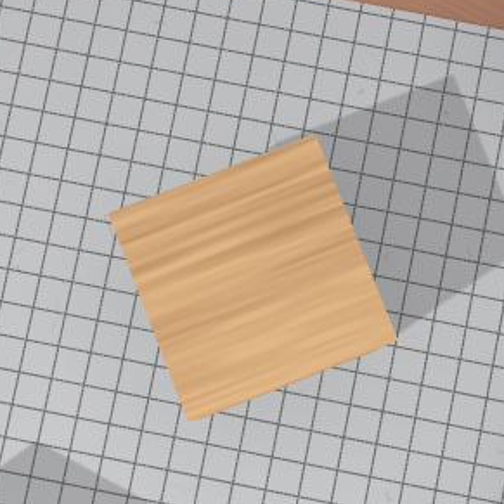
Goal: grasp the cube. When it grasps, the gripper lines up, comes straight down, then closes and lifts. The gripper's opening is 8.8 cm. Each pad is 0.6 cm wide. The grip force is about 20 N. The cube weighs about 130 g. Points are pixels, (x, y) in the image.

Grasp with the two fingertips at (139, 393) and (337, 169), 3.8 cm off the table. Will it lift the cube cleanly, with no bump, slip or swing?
Yes.
